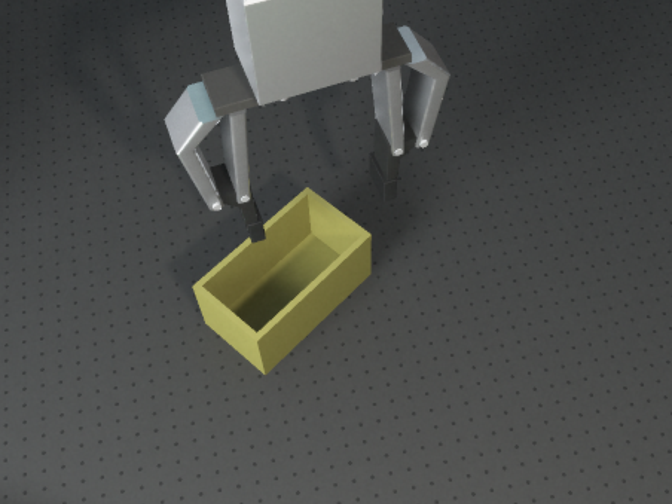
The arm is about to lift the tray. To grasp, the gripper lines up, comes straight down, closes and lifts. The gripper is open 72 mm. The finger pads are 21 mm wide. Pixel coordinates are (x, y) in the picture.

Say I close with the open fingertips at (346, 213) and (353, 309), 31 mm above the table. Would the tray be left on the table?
Yes
